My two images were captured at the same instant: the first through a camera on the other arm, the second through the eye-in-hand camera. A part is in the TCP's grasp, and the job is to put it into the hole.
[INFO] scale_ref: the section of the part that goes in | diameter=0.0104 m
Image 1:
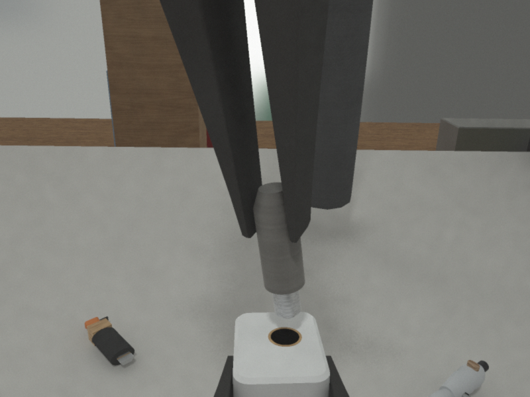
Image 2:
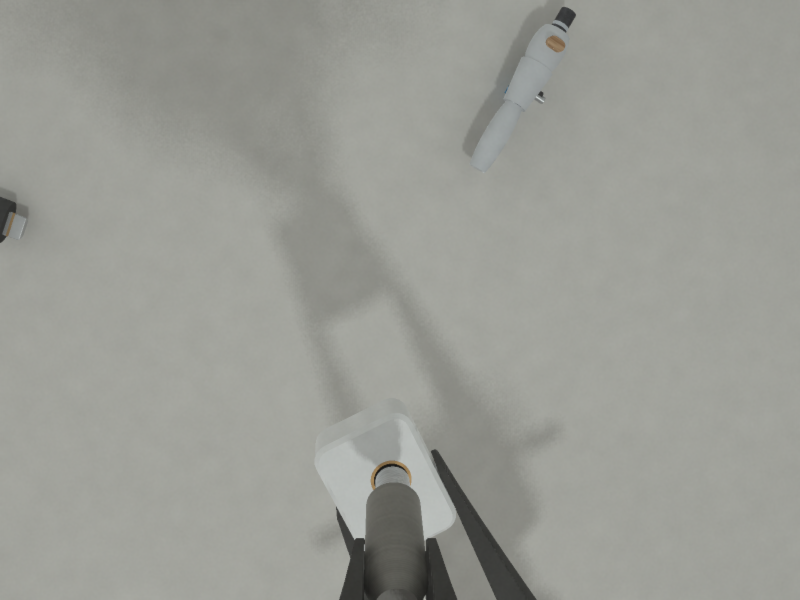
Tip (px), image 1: (288,312)
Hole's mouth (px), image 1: (284,336)
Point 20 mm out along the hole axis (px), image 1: (285,290)
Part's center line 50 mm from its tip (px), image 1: (273,195)
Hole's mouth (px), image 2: (391,480)
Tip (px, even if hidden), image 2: (392,478)
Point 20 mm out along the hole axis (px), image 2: (397,509)
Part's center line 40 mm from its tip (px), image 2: (395,568)
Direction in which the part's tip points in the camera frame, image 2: [-0.03, -0.30, 0.95]
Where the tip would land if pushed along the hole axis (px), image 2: (390,467)
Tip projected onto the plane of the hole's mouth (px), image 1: (287,331)

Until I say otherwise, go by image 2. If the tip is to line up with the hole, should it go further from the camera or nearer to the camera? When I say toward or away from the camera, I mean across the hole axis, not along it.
Further

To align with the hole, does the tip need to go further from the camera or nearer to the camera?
Further

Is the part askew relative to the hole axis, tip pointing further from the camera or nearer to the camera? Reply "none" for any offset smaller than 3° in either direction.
Nearer

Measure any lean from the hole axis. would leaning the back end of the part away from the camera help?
no

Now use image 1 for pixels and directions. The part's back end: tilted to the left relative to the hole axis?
Yes

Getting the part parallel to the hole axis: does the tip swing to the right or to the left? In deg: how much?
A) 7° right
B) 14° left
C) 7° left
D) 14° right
C
